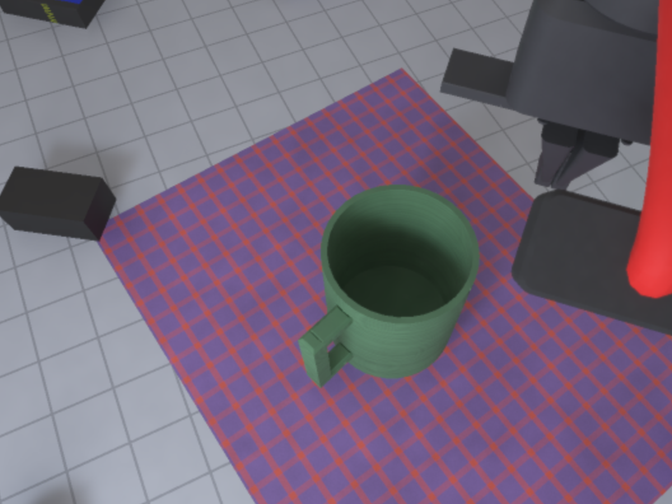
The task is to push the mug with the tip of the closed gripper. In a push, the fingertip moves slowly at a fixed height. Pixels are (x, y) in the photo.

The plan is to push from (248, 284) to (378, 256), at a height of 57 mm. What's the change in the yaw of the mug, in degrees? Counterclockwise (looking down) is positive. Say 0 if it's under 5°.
-34
